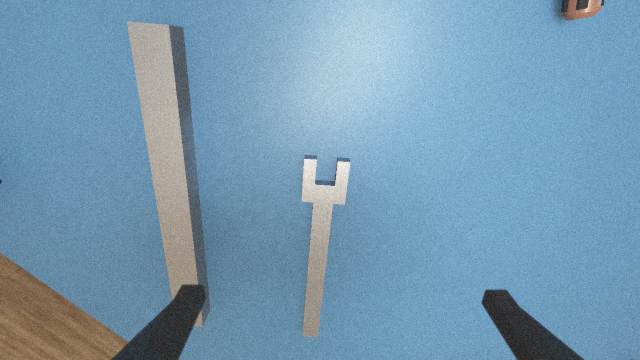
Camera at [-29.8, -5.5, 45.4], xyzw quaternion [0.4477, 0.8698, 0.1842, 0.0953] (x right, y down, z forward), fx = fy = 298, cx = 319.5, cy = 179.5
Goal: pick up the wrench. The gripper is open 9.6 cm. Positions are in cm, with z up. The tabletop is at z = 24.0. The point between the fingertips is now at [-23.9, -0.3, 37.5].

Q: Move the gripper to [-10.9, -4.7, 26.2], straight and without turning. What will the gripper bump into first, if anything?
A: Nothing
